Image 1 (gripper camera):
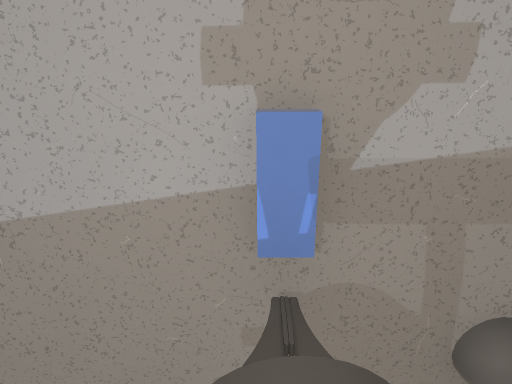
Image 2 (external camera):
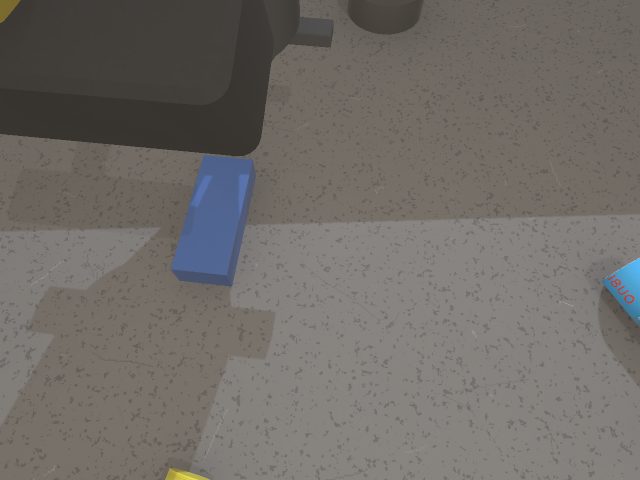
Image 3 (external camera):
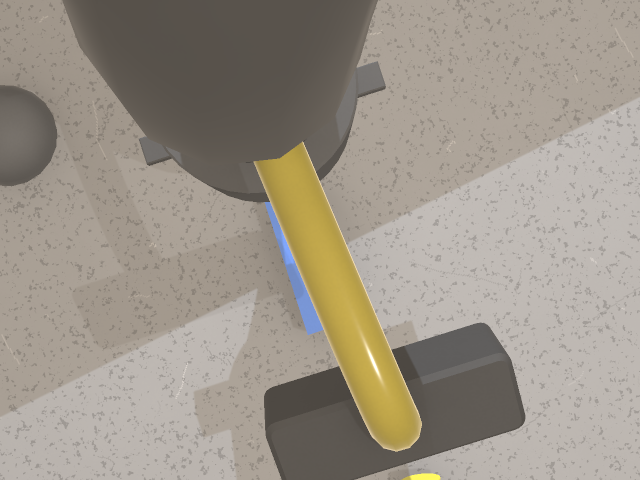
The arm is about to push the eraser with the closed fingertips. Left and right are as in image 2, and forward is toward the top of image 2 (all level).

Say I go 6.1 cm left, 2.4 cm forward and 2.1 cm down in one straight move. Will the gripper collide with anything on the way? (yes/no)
yes
